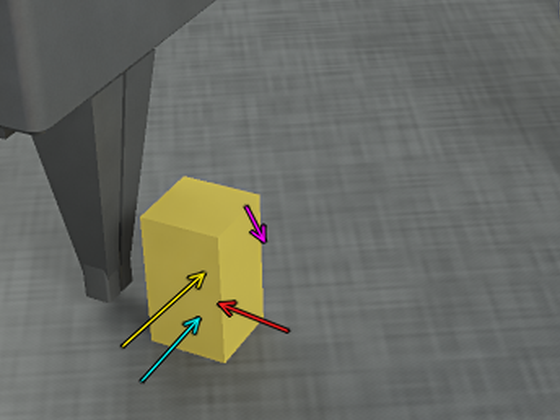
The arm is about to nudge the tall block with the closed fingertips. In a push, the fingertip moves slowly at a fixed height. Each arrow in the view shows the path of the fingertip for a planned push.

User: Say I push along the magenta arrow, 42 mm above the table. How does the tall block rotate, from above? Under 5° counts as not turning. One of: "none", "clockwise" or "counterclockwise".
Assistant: clockwise
